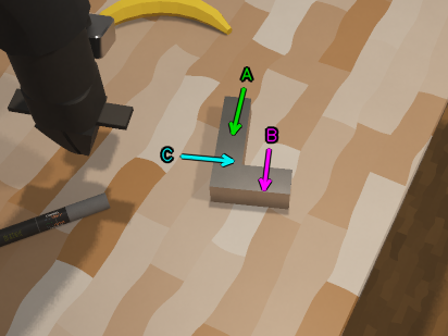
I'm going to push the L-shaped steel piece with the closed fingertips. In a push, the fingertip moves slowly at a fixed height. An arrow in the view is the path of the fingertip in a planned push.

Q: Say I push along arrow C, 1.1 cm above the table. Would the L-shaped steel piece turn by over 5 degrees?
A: No.
